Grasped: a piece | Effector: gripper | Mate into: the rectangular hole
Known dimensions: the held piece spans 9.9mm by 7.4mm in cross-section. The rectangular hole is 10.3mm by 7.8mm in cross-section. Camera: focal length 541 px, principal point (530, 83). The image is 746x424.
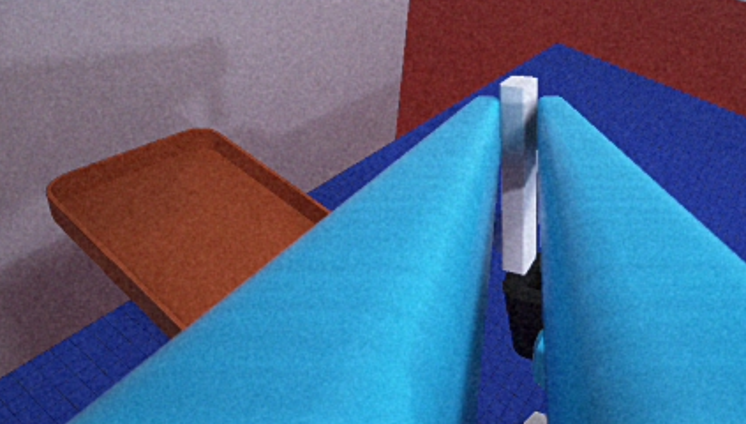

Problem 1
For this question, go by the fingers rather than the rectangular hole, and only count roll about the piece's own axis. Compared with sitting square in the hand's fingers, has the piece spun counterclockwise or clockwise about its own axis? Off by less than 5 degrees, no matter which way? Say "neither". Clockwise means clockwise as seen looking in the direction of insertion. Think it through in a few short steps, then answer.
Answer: Across its leading end, its midline runs from (507, 259) to (530, 265)
Square in the fingers, that would run from (506, 262) to (531, 262)
So it's rolled about 20° clockwise
Answer: clockwise
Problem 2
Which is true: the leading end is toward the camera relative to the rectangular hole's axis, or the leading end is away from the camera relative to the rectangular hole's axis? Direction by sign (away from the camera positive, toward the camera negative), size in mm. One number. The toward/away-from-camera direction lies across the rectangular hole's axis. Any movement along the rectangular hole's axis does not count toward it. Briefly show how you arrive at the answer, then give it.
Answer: Leading end at (519, 262), rectangular hole at (544, 277)
Gap along the axis ≈ 10.0 mm
Pushed straight in, it lands at (523, 288)
Its miss has a component of 7.0 px toward the camera
Scale that way ≈ 2.39 px/mm
Offset = 7.0 / 2.39 = 2.9 mm
Answer: -2.9
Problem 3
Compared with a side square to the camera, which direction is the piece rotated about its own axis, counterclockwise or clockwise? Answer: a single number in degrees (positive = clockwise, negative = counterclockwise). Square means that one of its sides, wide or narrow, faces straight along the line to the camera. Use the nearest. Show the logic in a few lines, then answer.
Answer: Across its leading end, its midline runs from (507, 259) to (530, 265)
Square to the camera, that would run from (506, 262) to (531, 262)
So it's rolled about 21° clockwise
Answer: 21
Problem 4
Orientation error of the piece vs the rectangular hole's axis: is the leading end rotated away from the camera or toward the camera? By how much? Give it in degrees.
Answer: toward, 6 degrees
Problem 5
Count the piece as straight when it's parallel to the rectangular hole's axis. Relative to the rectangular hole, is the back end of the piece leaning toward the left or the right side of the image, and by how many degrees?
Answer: Toward the right side, 7 degrees
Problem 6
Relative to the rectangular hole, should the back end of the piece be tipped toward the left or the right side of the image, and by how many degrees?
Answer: Toward the left side, 7 degrees
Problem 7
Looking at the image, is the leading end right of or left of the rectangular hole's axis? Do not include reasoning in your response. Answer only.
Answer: left
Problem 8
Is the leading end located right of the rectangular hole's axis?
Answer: no
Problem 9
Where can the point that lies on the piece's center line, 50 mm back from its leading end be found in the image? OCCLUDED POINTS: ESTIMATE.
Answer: (518, 102)
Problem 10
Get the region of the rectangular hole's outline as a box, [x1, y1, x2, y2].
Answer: [526, 263, 561, 292]
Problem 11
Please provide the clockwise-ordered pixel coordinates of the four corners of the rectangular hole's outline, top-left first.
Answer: (538, 263), (561, 268), (550, 292), (526, 287)
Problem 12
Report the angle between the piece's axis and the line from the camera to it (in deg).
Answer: 55 degrees
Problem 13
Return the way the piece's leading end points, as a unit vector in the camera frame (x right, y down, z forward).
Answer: [0.00, 0.96, 0.29]
